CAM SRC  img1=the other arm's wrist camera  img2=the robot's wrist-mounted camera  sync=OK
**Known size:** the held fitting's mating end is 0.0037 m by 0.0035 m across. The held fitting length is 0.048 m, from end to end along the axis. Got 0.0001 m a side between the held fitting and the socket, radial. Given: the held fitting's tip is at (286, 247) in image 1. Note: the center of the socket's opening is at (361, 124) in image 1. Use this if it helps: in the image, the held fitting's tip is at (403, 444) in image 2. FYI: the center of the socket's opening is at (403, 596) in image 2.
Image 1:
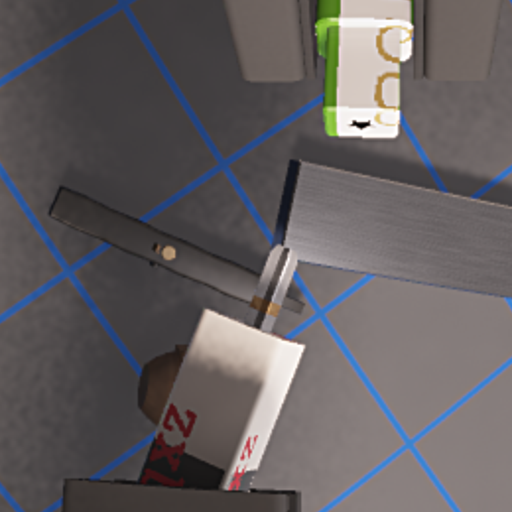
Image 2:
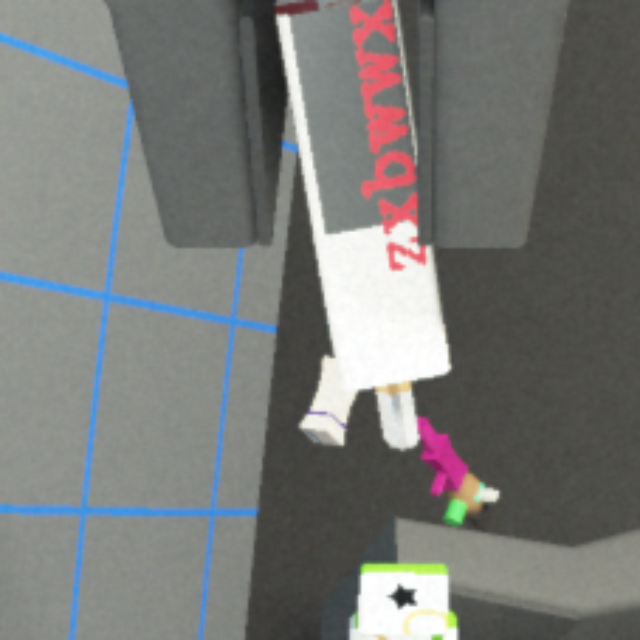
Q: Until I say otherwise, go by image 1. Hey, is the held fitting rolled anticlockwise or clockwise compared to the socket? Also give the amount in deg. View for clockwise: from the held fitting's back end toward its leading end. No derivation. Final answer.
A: 9° anticlockwise
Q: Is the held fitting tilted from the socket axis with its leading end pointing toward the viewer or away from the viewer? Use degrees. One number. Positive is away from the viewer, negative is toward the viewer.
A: -9
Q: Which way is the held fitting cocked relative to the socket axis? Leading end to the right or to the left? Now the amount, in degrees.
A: 19° right
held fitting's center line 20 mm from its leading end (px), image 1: (226, 401)
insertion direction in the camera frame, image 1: [0.02, -0.93, 0.36]
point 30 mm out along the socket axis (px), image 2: (403, 420)
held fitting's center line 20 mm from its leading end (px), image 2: (376, 271)
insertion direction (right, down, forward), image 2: [0.00, 0.72, 0.70]
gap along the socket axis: 16.1 mm
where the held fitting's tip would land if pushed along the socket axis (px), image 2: (403, 533)
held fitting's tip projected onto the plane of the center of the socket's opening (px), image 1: (293, 122)
